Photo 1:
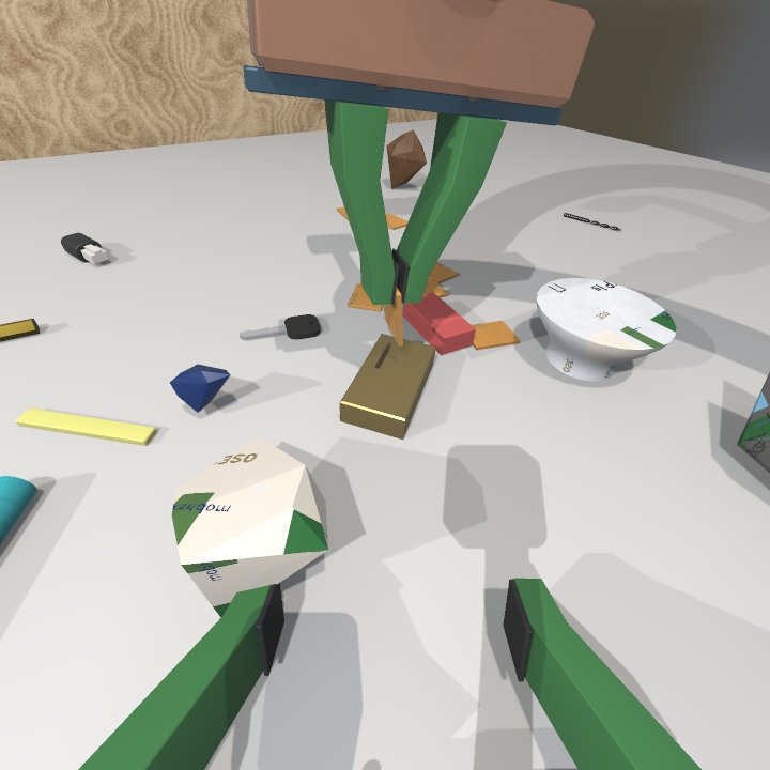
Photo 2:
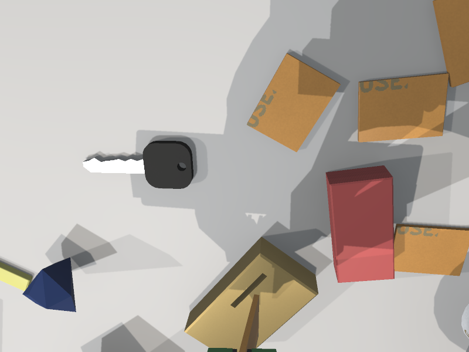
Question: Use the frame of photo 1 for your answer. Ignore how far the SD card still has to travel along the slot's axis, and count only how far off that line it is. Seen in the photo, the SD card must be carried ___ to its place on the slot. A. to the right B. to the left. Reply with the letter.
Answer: B
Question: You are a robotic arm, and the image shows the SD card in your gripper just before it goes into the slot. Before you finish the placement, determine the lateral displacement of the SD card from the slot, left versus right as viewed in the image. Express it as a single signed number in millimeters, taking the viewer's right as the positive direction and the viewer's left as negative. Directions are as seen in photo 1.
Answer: +4 mm
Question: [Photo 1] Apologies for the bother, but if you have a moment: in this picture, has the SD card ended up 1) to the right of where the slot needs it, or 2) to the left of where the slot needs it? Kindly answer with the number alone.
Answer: 1
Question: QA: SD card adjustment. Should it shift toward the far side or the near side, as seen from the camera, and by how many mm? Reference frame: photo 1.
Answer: Near side, 2 mm
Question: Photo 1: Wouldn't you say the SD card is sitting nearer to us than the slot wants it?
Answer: No
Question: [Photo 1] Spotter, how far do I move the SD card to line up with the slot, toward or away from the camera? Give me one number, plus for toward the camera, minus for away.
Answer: +2 mm
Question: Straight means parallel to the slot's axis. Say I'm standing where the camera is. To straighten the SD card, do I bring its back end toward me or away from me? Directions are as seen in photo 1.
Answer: Away
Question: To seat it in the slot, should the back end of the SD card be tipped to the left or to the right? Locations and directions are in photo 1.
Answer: right
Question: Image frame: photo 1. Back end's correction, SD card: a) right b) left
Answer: a
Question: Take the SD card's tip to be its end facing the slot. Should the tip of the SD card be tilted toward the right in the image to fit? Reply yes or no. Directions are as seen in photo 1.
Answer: no
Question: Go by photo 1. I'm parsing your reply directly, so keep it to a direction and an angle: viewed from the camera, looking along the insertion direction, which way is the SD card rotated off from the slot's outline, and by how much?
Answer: counterclockwise 37°
